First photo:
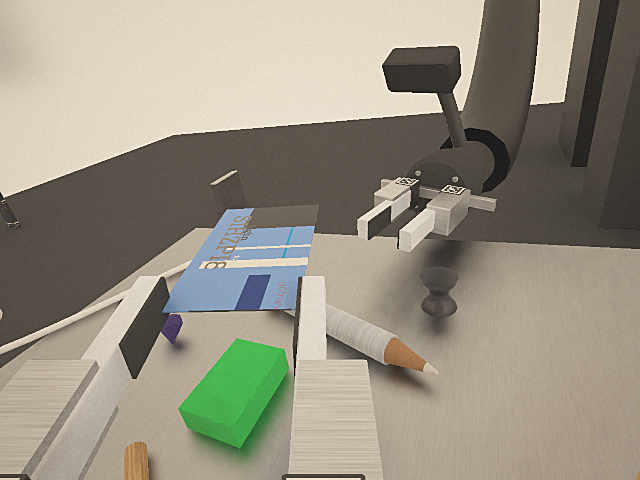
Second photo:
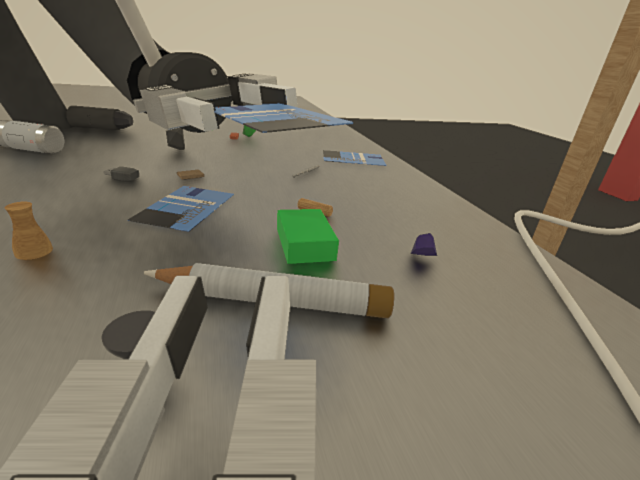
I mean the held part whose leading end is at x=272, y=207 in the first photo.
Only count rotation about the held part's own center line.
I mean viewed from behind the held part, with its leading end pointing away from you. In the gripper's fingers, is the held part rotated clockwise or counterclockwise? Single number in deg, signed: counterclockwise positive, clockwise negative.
6.1
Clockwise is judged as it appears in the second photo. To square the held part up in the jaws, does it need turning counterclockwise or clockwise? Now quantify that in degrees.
counterclockwise, 6.1°
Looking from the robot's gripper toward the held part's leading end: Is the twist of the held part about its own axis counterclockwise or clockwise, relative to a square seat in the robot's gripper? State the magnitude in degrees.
counterclockwise, 6.1°
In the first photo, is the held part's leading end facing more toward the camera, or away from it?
away
